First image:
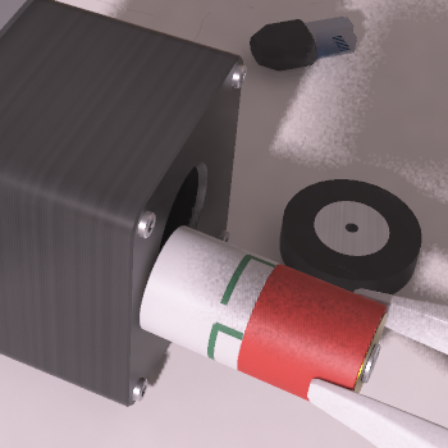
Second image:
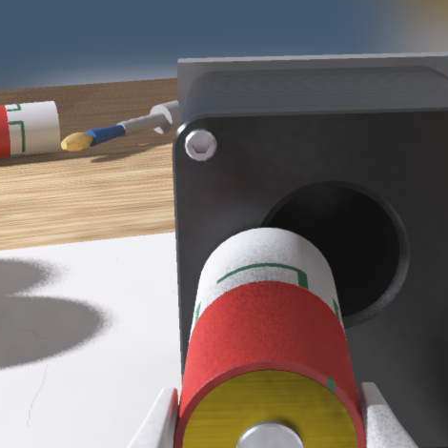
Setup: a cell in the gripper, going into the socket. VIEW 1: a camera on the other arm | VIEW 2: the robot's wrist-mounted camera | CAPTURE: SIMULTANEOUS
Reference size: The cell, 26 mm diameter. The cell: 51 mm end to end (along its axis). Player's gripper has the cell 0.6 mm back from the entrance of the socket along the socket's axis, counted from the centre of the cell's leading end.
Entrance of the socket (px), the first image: (183, 222)
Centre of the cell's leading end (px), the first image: (162, 276)
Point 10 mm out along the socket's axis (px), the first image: (222, 236)
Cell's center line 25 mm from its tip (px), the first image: (262, 318)
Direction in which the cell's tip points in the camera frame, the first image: [-0.88, -0.33, 0.35]
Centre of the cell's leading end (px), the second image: (266, 291)
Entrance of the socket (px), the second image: (331, 256)
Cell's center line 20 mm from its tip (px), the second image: (267, 341)
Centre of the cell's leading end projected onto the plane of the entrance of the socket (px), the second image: (266, 290)
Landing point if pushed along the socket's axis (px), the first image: (160, 276)

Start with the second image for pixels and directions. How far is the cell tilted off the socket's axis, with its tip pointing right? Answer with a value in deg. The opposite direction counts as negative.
1.8

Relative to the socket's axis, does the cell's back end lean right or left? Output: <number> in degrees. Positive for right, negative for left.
-1.8

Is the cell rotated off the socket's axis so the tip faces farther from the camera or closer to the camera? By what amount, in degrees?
1.1 deg closer

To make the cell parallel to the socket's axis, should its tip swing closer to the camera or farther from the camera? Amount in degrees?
1.1 deg farther

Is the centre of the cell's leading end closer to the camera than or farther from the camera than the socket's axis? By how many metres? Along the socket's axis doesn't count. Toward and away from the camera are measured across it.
0.0041 m farther

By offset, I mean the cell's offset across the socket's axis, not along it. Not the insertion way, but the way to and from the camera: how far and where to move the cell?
4.1 mm closer to the camera

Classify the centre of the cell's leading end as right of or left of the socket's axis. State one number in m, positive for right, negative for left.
-0.0135

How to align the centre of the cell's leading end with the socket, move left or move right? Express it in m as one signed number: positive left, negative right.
-0.0135
